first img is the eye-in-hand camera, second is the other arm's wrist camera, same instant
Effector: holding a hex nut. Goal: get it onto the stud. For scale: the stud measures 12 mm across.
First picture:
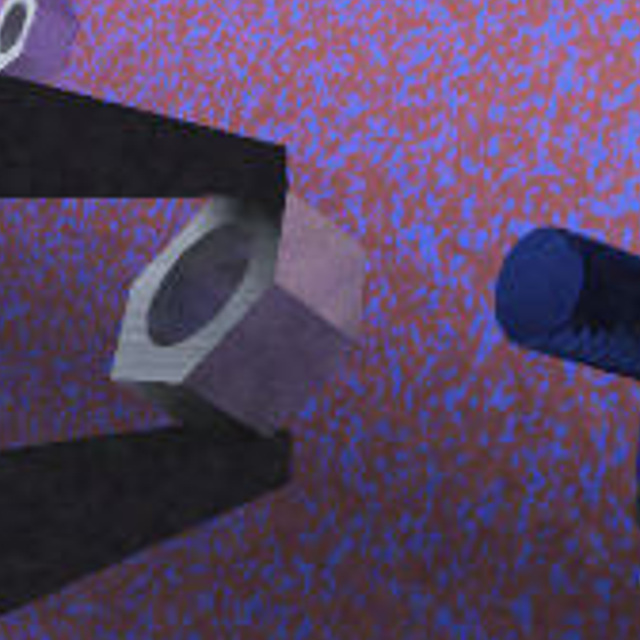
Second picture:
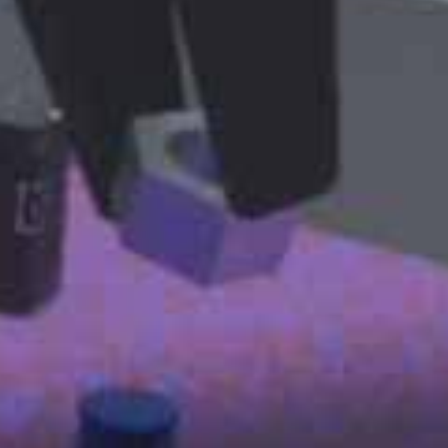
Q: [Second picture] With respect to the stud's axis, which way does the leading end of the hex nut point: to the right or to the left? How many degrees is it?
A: Left, 11 deg
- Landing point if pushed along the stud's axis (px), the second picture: (178, 358)
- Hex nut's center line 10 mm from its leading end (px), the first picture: (201, 284)
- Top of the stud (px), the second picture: (129, 403)
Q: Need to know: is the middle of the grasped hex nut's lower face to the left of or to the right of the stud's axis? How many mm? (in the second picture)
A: Right, 5.2 mm
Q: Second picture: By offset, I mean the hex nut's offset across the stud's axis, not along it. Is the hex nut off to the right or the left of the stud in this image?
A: The right
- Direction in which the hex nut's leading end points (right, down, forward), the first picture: [0.55, 0.55, 0.62]
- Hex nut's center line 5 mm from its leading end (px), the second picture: (205, 198)
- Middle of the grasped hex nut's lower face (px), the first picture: (284, 342)
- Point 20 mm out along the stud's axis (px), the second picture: (147, 229)
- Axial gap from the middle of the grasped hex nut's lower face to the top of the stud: 15.3 mm
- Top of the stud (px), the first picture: (534, 284)
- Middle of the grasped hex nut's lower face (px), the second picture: (192, 235)
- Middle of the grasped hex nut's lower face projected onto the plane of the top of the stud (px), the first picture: (415, 375)
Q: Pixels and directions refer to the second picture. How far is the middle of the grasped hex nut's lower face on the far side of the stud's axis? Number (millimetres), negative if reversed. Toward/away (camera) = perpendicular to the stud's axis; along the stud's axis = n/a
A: 16.5
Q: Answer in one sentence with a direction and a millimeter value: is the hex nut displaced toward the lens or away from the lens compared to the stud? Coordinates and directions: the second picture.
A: It is displaced 16.5 mm away from the lens.
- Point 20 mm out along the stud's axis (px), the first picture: (360, 227)
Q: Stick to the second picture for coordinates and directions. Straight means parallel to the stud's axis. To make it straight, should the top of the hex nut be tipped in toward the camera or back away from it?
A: It should be tipped 15 degrees back away from the camera.
